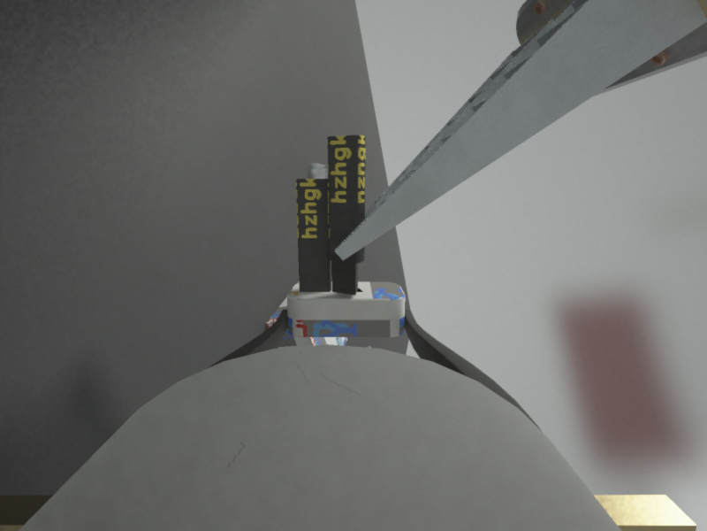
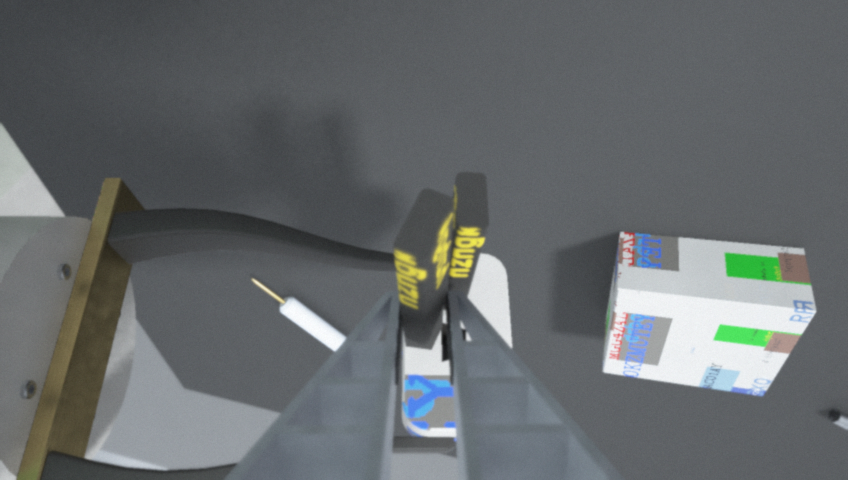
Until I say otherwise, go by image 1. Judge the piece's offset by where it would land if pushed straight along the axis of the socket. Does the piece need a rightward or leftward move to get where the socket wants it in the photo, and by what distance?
Rightward, 1.9 mm

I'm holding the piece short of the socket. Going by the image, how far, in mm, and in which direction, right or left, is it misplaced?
1.9 mm, left

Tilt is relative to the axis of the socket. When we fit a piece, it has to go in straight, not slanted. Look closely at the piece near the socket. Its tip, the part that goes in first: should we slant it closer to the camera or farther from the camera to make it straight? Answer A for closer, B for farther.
A

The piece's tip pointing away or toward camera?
away

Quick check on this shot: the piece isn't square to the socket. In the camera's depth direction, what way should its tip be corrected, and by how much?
Toward the camera, 3°

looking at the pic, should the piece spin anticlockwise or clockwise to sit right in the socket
anticlockwise

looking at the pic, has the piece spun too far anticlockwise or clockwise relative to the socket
clockwise

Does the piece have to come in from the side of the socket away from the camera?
No
